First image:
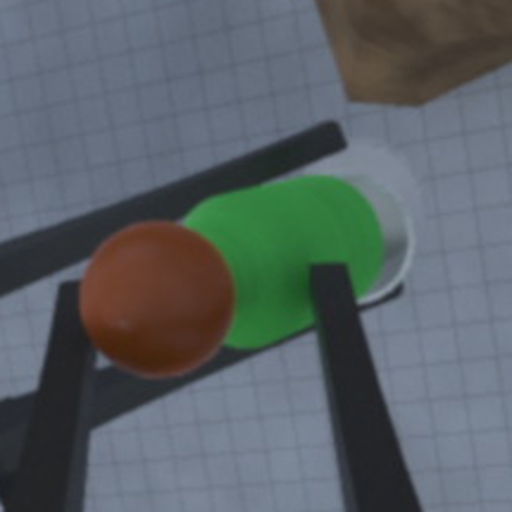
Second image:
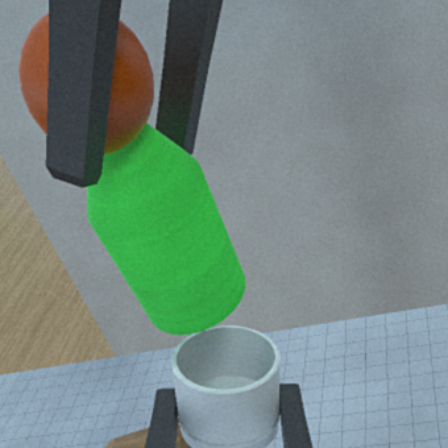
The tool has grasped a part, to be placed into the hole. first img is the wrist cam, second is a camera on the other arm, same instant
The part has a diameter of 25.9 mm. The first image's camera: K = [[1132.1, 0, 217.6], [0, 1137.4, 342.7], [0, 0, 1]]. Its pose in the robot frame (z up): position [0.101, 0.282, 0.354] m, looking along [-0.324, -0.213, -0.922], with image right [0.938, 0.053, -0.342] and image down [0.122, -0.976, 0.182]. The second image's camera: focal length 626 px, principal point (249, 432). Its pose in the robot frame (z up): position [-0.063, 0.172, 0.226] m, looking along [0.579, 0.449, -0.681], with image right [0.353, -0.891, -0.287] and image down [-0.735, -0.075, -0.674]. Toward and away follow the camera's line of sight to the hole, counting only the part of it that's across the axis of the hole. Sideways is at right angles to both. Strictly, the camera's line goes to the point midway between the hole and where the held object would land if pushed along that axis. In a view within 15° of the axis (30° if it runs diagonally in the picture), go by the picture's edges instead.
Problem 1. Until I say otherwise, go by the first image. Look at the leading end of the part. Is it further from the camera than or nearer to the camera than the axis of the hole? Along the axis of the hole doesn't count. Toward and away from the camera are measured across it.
Nearer
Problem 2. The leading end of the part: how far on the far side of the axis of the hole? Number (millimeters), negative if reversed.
-5.2
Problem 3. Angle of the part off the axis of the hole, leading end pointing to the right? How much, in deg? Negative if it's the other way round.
19.3
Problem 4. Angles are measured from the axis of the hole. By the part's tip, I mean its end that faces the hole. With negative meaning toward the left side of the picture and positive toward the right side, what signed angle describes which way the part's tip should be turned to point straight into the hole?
-19.3°
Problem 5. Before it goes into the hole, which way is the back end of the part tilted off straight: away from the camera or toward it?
The back end is tilted 3.0° toward the camera.
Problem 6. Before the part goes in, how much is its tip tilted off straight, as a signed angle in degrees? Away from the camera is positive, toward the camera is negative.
+3.0°
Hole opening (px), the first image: (343, 240)
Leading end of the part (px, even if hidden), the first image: (320, 243)
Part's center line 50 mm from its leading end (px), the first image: (174, 294)
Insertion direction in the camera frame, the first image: [0.25, -0.43, 0.87]
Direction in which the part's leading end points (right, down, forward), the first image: [0.52, -0.23, 0.82]
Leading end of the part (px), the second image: (196, 295)
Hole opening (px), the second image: (225, 356)
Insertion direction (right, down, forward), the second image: [0.02, 0.70, 0.71]
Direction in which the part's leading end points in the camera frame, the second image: [0.28, 0.51, 0.81]
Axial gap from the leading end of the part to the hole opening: 18.6 mm
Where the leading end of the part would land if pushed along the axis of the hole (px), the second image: (202, 355)
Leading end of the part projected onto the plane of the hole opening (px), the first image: (336, 210)
